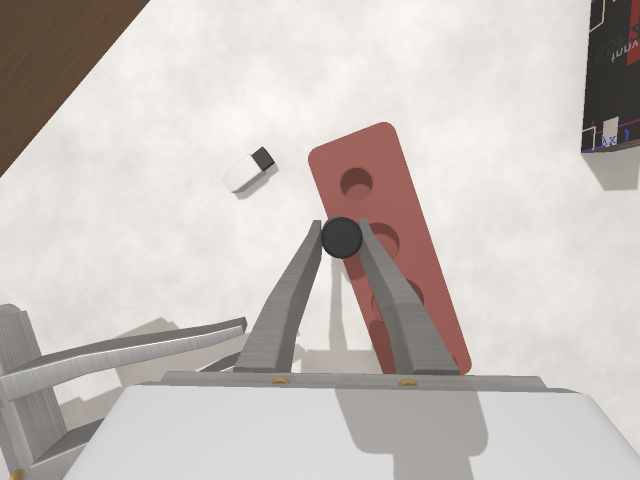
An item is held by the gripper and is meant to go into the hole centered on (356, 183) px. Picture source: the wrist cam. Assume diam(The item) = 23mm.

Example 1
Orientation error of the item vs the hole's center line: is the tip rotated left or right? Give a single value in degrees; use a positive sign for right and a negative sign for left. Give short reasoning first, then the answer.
Tip at [337, 231]
50 mm back along its center line: [341, 238]
If it were straight, that would be at [337, 238]
The difference has a component of 4.8 px right
At about 1.83 px/mm, that's 4.8 / 1.83 = 2.6 mm
Its upper end leans asin(2.6 / 50) = 3° that way, so its tip points left
Final answer: -3

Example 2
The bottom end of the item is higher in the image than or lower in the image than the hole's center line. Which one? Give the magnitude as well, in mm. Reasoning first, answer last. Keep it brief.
Tip at [337, 231], hole at [356, 183]
Gap along the axis ≈ 10.1 mm
Pushed straight in, it lands at [337, 230]
Its miss has a component of 46.9 px down in the image
Scale that way ≈ 1.32 px/mm
Offset = 46.9 / 1.32 = 35.5 mm
Final answer: Lower, 35.5 mm

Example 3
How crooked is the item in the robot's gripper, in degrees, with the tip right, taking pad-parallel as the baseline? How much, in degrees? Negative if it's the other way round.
-3

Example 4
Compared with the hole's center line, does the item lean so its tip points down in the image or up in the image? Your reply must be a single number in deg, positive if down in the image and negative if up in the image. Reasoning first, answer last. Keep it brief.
Tip at [337, 231]
50 mm back along its center line: [341, 238]
If it were straight, that would be at [337, 238]
The difference has a component of 0.1 px up in the image
At about 1.81 px/mm, that's 0.1 / 1.81 = 0.1 mm
Its upper end leans asin(0.1 / 50) = 0° that way
Final answer: 0
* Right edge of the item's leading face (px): [350, 231]
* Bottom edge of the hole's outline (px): [356, 199]
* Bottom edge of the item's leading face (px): [337, 244]
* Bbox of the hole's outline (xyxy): [340, 167, 372, 199]
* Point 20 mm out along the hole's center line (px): [358, 180]
